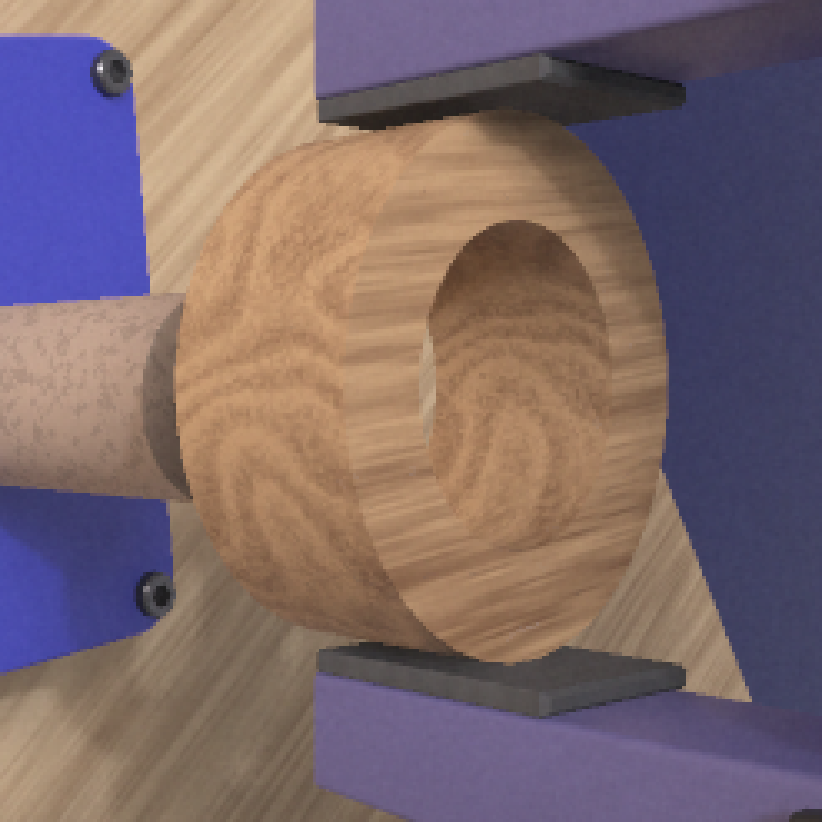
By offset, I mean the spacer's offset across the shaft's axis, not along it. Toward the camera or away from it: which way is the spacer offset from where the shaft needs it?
Toward
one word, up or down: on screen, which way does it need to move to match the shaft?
down
